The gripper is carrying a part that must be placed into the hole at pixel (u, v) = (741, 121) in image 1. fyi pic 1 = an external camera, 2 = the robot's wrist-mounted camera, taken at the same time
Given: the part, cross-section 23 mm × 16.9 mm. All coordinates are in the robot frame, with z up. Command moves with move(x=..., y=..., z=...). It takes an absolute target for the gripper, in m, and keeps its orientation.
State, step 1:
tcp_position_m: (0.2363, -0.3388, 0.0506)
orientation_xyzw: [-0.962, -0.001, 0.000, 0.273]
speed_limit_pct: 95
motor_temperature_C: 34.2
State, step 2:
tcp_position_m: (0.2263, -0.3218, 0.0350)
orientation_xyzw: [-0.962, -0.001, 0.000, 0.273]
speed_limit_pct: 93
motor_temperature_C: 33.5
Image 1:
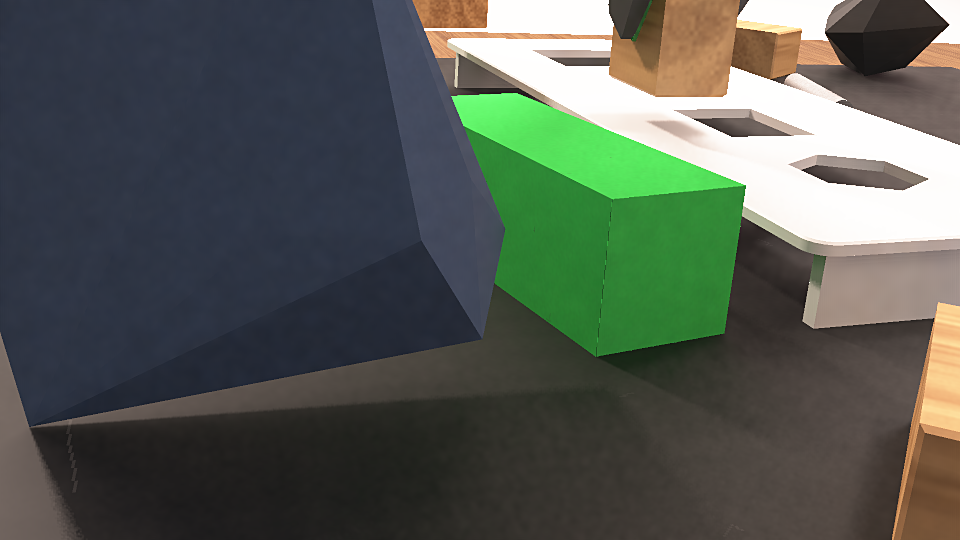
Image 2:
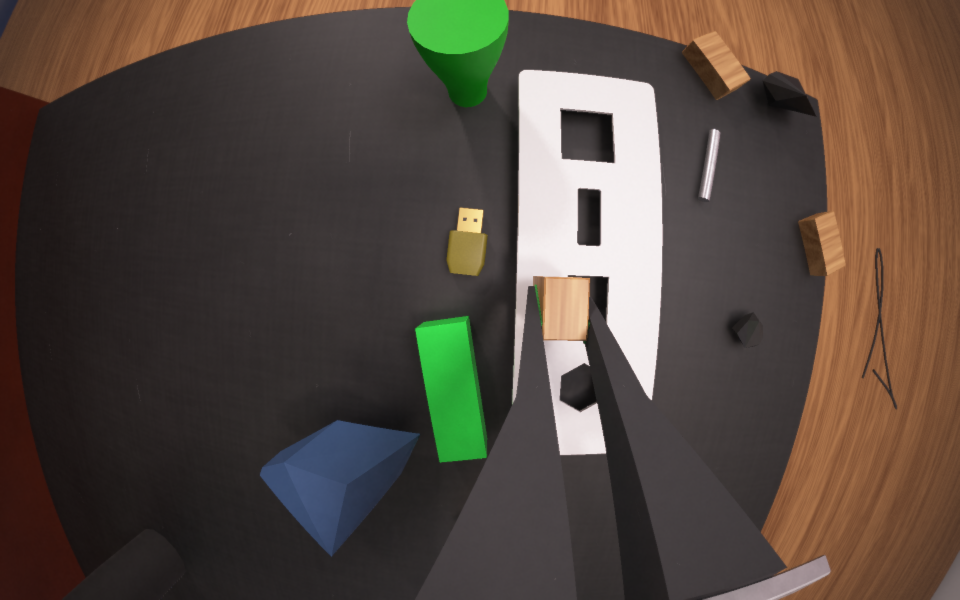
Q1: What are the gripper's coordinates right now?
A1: (0.2263, -0.3218, 0.0350)
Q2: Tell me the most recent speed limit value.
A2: 93%
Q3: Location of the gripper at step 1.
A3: (0.2363, -0.3388, 0.0506)
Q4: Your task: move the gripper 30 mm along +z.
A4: move(x=0.2263, y=-0.3218, z=0.0650)
